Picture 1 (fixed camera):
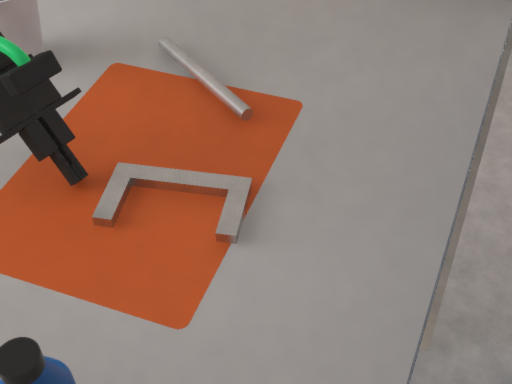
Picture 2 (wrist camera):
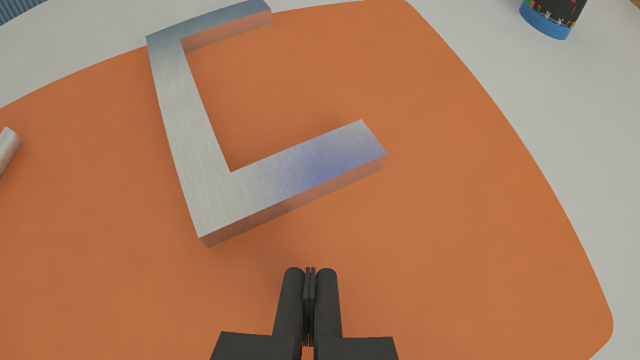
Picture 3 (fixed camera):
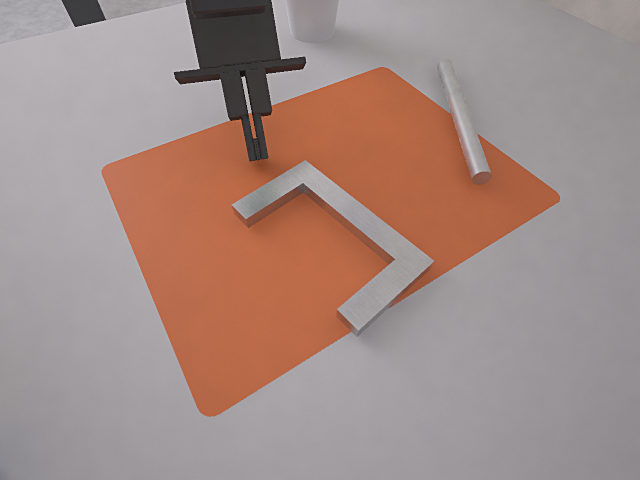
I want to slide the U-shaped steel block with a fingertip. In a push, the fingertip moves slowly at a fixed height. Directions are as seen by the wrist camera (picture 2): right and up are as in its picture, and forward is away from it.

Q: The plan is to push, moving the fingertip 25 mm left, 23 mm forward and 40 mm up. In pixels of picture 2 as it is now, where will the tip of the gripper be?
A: (253, 181)

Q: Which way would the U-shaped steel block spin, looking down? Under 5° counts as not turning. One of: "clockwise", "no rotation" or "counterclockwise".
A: no rotation
